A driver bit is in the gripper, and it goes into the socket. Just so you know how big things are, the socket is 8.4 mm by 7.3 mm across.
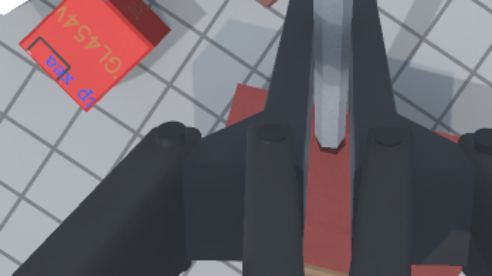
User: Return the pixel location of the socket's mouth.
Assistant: (331,139)
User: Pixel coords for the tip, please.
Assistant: (329,135)
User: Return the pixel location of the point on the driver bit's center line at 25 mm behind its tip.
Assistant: (330,92)
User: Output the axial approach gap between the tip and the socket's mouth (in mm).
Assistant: 3
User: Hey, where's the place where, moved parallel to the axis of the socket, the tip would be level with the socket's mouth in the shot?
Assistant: (328,139)
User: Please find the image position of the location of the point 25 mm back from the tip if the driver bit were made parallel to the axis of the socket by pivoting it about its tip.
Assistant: (344,95)
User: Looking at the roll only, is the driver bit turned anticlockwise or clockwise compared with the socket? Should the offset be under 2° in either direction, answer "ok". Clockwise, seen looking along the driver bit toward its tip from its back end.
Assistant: anticlockwise
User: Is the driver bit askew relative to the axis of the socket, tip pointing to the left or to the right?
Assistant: right
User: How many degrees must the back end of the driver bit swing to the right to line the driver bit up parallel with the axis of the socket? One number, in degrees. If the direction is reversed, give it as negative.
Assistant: 7
